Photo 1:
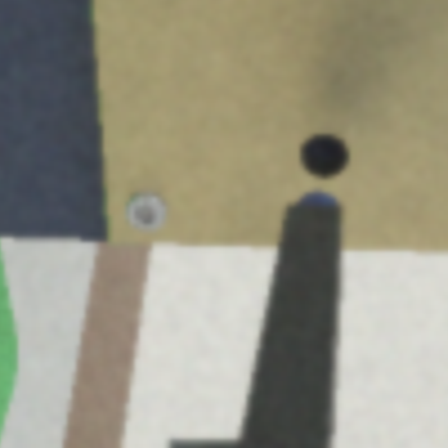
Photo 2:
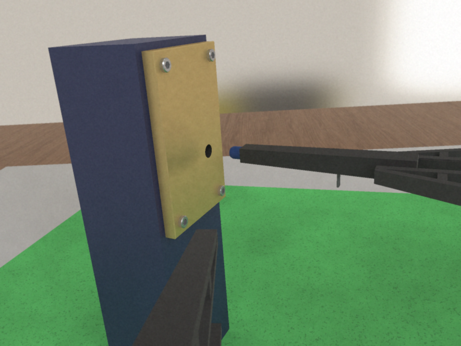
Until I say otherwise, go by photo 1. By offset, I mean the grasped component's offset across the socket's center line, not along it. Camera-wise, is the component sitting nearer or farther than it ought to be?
farther

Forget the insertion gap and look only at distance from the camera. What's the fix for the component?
Move it toward the camera.
